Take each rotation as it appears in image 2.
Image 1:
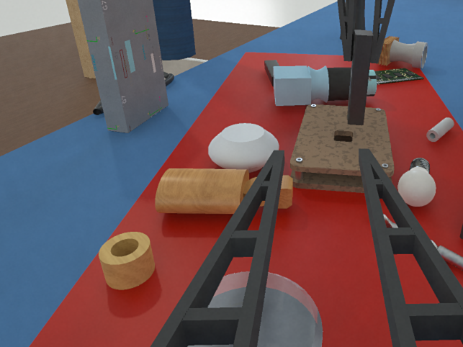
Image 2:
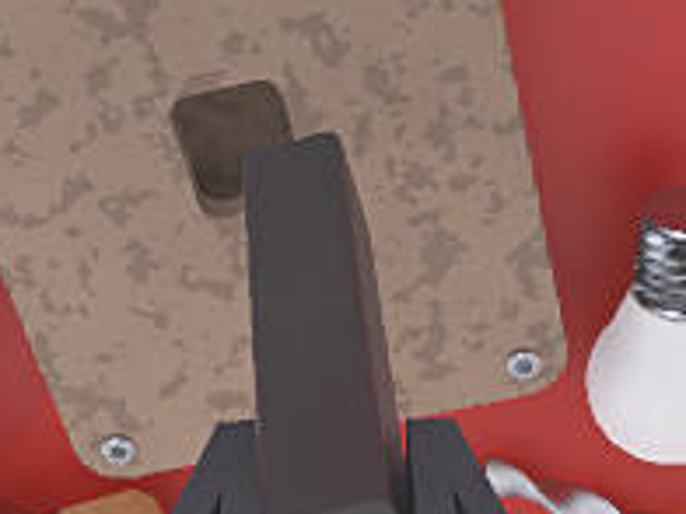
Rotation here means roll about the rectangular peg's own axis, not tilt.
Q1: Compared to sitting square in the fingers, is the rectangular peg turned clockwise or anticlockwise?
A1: Anticlockwise

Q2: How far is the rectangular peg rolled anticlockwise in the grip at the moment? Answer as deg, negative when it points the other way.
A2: 15
